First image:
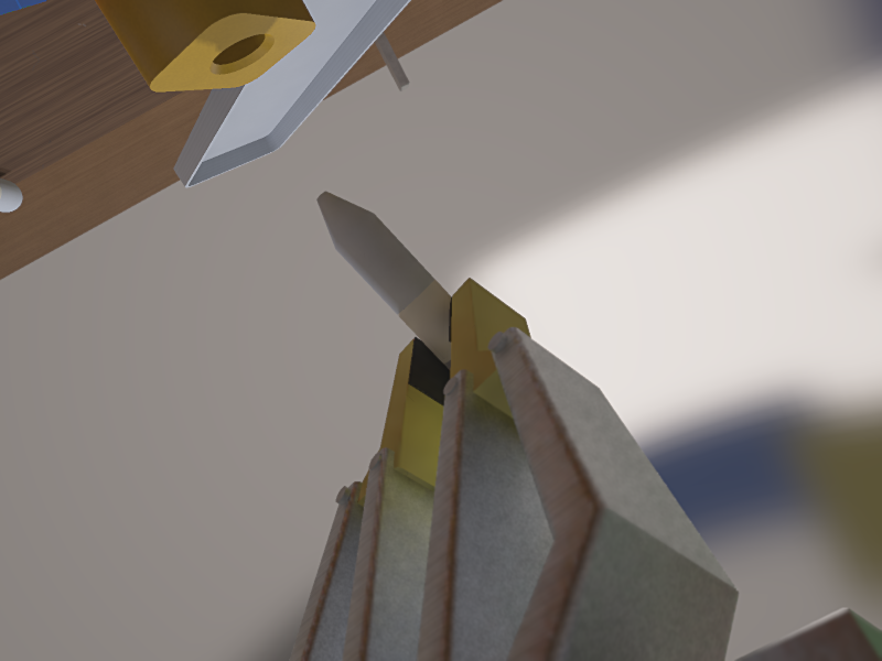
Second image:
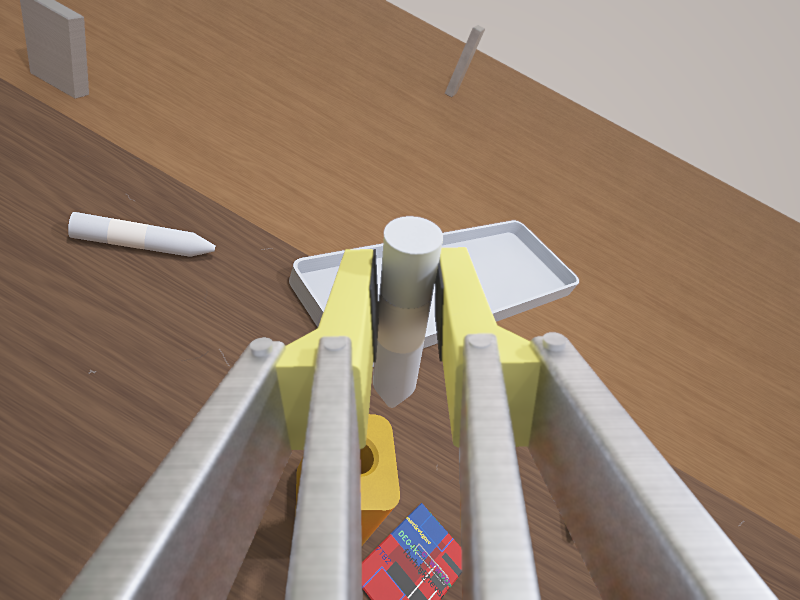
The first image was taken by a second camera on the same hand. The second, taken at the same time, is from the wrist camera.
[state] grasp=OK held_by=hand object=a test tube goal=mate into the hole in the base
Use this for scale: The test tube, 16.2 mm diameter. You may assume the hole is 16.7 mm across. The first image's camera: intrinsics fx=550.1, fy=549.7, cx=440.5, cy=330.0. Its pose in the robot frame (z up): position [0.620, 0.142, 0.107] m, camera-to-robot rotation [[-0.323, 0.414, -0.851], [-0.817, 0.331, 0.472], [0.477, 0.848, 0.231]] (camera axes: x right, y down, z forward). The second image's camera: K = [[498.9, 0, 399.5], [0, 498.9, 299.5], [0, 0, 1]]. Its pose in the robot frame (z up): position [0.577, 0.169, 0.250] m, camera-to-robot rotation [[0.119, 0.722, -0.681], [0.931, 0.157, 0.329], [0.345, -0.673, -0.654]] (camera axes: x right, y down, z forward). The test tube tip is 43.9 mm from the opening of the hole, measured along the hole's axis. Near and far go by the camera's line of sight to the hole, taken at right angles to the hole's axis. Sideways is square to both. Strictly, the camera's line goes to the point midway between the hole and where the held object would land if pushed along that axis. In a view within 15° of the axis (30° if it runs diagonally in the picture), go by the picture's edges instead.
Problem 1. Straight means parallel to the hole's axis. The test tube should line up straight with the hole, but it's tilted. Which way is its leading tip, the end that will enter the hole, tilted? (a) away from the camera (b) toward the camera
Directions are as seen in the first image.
a
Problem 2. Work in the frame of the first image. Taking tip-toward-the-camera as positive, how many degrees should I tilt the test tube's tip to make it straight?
8 degrees
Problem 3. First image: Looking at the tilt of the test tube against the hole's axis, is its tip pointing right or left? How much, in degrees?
Left, 13°
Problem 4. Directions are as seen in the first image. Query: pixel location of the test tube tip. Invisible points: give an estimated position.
(321, 195)
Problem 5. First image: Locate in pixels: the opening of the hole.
(242, 54)
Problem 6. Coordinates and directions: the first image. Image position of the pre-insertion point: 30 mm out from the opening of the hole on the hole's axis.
(299, 152)
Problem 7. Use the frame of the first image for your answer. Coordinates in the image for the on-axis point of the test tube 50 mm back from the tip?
(433, 315)
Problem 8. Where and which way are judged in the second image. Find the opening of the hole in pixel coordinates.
(357, 454)
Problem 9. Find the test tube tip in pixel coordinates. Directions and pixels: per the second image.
(391, 403)
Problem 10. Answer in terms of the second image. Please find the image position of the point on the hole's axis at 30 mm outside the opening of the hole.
(378, 420)
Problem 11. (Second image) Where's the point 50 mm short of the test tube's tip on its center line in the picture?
(402, 317)
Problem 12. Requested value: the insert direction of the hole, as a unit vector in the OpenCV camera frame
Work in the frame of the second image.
[-0.34, 0.67, 0.65]
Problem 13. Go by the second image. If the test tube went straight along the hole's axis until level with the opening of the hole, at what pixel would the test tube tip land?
(359, 455)
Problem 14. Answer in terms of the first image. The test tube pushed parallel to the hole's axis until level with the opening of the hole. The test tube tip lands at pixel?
(240, 56)
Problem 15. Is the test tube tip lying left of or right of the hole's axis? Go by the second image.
Right
